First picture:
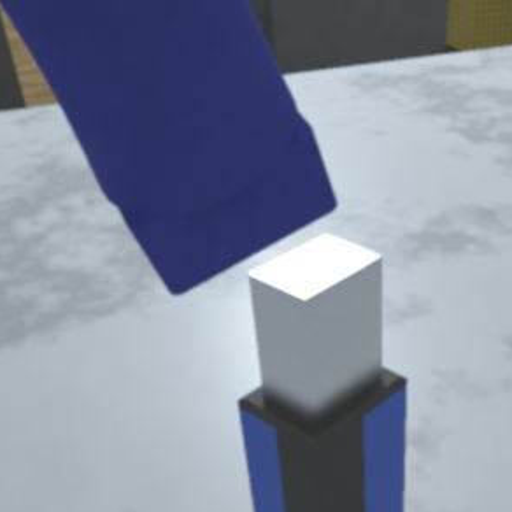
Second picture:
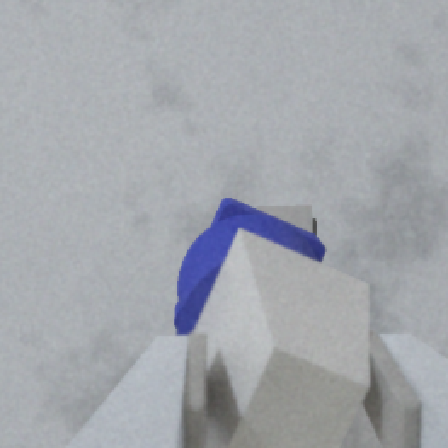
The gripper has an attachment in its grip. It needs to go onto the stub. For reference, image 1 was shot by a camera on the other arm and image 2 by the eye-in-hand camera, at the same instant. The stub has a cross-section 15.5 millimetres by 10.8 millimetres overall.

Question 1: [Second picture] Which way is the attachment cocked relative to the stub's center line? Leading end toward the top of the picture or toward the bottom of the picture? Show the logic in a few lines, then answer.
Leading end at [245, 275]
50 mm back along its center line: [265, 339]
If it were straight, that would be at [255, 207]
The difference has a component of 127.4 px toward the bottom of the picture
At about 7.07 px/mm, that's 127.4 / 7.07 = 18.0 mm
Its top leans asin(18.0 / 50) = 21° that way, so its leading end points toward the top of the picture
Answer: Up
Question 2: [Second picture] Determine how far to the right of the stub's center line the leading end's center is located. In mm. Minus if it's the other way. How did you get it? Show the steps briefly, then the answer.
Leading end at [245, 275], stub at [284, 245]
Gap along the axis ≈ 7.8 mm
Pushed straight on, it lands at [244, 283]
Its miss has a component of 40.2 px to the left
Scale that way ≈ 5.22 px/mm
Offset = 40.2 / 5.22 = 7.7 mm
Answer: -7.7
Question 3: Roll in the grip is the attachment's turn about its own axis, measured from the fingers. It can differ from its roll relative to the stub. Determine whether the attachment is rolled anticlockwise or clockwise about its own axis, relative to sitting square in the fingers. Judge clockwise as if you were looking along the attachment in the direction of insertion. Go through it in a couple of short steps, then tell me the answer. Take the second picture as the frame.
Across its leading end, its midline runs from [197, 254] to [293, 295]
Square in the fingers, that would run from [193, 276] to [298, 274]
So it's rolled about 24° clockwise
Answer: Clockwise
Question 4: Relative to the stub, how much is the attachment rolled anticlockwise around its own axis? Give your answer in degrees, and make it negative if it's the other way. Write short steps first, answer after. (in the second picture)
Across its leading end, its midline runs from [197, 254] to [293, 295]
Matched to the stub, that would run from [193, 276] to [298, 274]
So it's rolled about 24° clockwise
Answer: -24
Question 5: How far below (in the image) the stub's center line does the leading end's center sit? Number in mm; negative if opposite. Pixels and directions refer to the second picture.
7.4
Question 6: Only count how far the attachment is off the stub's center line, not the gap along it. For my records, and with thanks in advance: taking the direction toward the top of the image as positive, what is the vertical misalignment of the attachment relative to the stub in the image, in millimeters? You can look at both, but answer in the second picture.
-7.4 mm
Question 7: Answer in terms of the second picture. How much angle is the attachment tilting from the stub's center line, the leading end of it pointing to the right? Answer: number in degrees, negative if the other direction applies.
-2
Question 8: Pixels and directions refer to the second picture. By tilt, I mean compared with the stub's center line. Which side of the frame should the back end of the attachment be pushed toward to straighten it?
Left
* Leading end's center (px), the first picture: [231, 213]
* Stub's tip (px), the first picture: [316, 264]
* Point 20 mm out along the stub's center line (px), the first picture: [307, 116]
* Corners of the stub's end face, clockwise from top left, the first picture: [248, 273], [325, 234], [381, 255], [304, 299]
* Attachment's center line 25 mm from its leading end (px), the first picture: [145, 35]
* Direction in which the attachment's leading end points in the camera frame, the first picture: [0.24, 0.54, 0.81]
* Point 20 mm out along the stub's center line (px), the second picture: [291, 220]
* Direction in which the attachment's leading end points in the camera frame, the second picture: [-0.03, -0.24, 0.97]
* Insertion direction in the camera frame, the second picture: [0.00, 0.12, 0.99]
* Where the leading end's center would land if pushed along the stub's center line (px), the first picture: [238, 267]
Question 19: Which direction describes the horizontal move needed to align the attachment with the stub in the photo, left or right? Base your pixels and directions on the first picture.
Right
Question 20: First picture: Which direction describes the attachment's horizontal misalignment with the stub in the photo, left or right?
Left
